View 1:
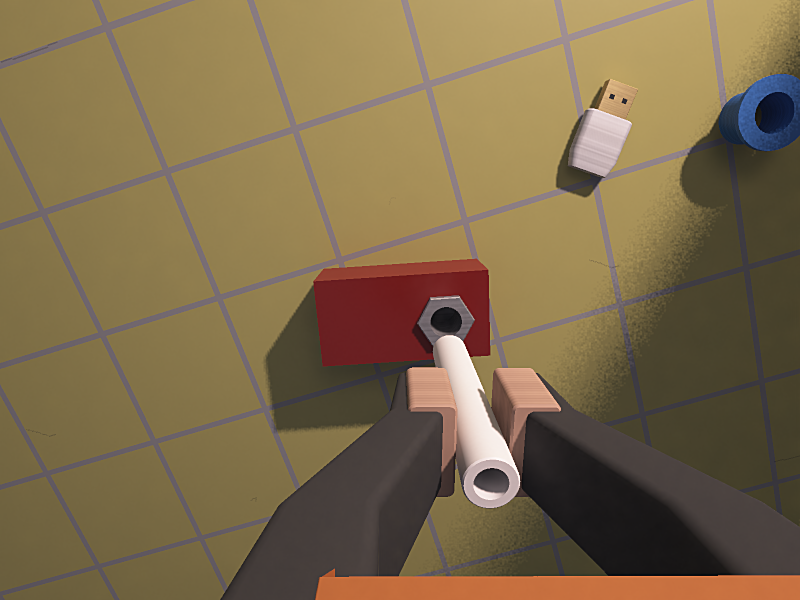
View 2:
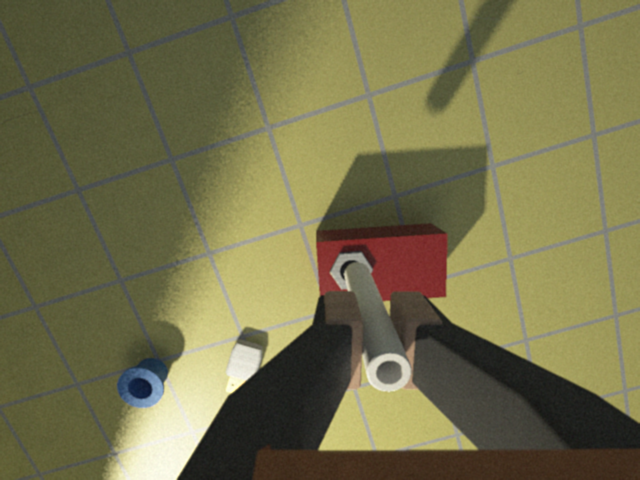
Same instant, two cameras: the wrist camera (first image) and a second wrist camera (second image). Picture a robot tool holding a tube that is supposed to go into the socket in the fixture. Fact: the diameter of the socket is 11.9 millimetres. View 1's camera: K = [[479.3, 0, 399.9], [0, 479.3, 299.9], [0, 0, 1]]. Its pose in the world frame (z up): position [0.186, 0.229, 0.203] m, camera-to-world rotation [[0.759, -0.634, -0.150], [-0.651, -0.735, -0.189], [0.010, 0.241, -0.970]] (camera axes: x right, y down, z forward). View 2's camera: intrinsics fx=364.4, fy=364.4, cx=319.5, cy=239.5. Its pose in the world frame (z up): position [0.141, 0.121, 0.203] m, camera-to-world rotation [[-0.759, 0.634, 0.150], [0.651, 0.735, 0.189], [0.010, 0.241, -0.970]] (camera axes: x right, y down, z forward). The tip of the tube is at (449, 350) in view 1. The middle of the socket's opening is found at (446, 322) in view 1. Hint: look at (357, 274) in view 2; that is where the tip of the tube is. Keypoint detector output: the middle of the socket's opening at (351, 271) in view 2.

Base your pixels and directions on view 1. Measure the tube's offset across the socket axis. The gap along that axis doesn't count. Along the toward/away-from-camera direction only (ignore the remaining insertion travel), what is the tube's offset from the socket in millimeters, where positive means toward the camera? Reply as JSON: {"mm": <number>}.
{"mm": -4.3}

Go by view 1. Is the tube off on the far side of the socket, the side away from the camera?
Yes

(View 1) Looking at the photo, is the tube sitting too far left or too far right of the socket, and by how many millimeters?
Too far left, 2.2 mm

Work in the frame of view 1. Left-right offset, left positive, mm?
2.2 mm

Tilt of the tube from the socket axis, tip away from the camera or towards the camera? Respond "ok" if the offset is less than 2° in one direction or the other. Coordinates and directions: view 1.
ok

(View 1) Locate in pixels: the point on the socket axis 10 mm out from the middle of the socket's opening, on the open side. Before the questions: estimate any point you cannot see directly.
(449, 330)

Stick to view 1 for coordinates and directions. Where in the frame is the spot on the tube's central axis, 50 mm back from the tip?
(471, 422)

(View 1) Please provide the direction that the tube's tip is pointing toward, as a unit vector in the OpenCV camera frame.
[-0.01, -0.24, 0.97]

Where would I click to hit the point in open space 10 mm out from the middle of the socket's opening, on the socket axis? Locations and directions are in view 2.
(353, 278)

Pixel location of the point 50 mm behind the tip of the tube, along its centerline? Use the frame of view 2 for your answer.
(374, 326)

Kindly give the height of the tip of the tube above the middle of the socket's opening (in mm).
18.2 mm

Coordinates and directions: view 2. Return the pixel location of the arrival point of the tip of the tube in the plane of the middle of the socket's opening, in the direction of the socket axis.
(353, 262)

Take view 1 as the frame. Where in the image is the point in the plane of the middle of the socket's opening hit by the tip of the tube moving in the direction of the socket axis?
(443, 334)
